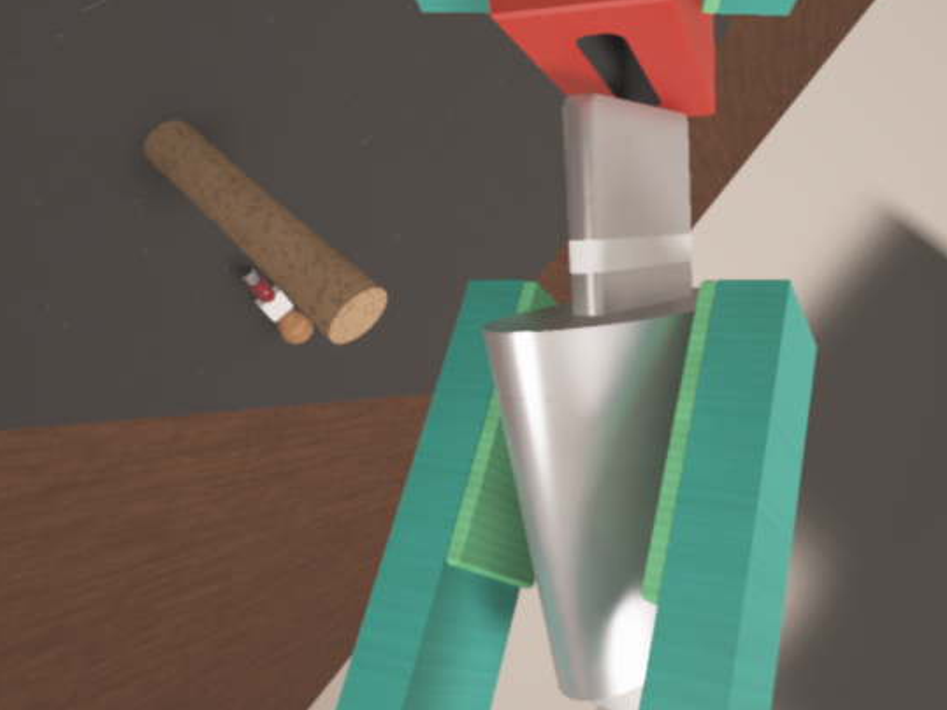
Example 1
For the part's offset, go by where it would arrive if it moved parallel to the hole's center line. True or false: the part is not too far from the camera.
False
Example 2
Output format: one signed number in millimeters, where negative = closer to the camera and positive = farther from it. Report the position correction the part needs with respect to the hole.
-5.9
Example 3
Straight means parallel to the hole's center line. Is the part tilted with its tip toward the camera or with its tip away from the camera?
It's tilted 8.0° with its tip toward the camera.
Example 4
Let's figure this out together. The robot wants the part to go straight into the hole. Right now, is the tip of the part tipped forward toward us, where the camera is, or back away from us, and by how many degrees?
Forward toward us, 8.0 degrees.
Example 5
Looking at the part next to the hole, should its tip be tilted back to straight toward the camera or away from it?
Its tip should be tilted back away from the camera.
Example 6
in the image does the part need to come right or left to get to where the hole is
left
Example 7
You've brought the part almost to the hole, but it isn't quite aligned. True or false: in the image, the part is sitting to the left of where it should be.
False
